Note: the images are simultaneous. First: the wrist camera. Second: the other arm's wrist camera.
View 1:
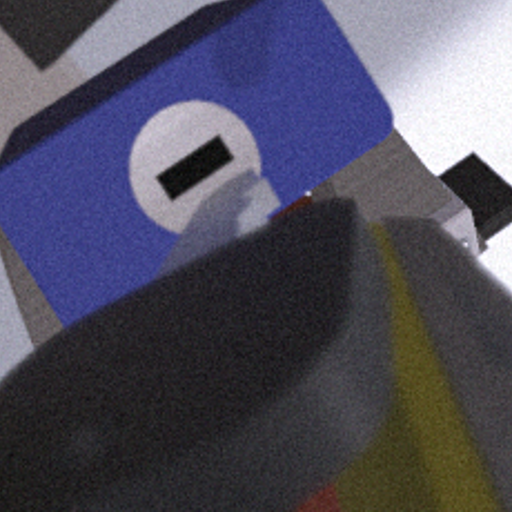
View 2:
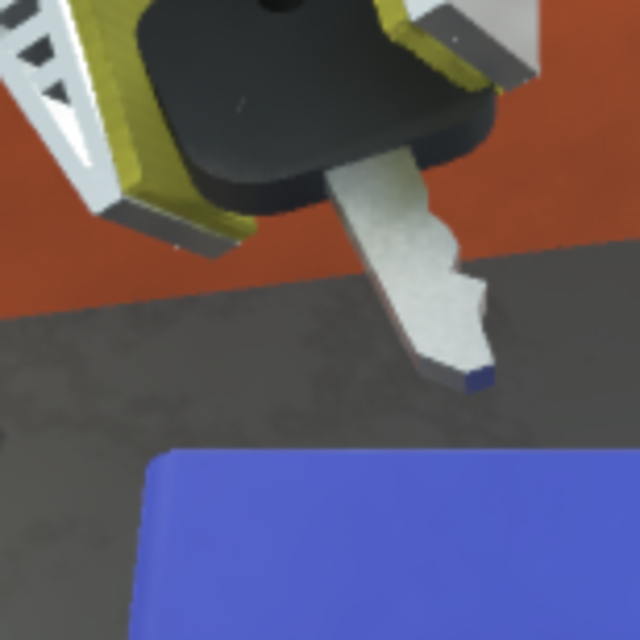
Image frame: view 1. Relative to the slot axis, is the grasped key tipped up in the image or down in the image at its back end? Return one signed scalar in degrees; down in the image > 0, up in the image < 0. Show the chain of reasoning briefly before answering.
Tip at (248, 184)
30 mm back along its center line: (172, 342)
If it were straight, that would be at (366, 266)
The difference has a component of 82.7 px down in the image
At about 18.72 px/mm, that's 82.7 / 18.72 = 4.4 mm
Its back end leans asin(4.4 / 30) = 8° that way, so its tip points up in the image
Final answer: +8

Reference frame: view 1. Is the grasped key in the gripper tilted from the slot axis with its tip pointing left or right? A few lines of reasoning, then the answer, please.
Tip at (248, 184)
30 mm back along its center line: (172, 342)
If it were straight, that would be at (366, 266)
The difference has a component of 185.6 px left
At about 17.94 px/mm, that's 185.6 / 17.94 = 10.3 mm
Its back end leans asin(10.3 / 30) = 20° that way, so its tip points right
Final answer: right

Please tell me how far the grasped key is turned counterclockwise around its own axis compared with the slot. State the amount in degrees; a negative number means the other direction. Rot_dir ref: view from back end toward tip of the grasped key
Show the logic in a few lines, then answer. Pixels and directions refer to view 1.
Across its tip, its midline runs from (241, 172) to (255, 196)
Matched to the slot, that would run from (241, 172) to (255, 195)
So it's rolled about 2° clockwise
Final answer: -2

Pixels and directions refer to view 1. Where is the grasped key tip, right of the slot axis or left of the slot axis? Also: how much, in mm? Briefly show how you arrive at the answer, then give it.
Tip at (248, 184), slot at (195, 167)
Gap along the axis ≈ 10.3 mm
Pushed straight in, it lands at (226, 168)
Its miss has a component of 30.8 px right
Scale that way ≈ 10.07 px/mm
Offset = 30.8 / 10.07 = 3.1 mm
Final answer: 3.1 mm right

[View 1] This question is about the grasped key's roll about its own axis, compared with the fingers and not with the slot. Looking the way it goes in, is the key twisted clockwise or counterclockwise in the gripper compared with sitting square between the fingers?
It's twisted counterclockwise in the gripper.

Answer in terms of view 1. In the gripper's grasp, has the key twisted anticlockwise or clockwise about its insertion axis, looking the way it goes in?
Anticlockwise
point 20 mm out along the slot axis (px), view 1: (236, 202)
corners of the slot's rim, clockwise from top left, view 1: (154, 176), (219, 133), (235, 159), (171, 202)
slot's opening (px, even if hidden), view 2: (443, 519)
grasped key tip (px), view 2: (480, 378)
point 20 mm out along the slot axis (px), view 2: (444, 287)
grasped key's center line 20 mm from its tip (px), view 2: (379, 190)
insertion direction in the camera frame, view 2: [0.00, 0.88, -0.48]
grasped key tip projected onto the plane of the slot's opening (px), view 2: (481, 504)

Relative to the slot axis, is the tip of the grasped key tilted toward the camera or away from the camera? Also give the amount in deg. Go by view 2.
4° toward

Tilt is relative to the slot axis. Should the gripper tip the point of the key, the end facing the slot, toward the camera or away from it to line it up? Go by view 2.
Away from it

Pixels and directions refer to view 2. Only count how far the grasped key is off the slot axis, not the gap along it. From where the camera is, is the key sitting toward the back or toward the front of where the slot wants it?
front

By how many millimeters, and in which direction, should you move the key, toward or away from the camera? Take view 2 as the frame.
1.7 mm away from the camera
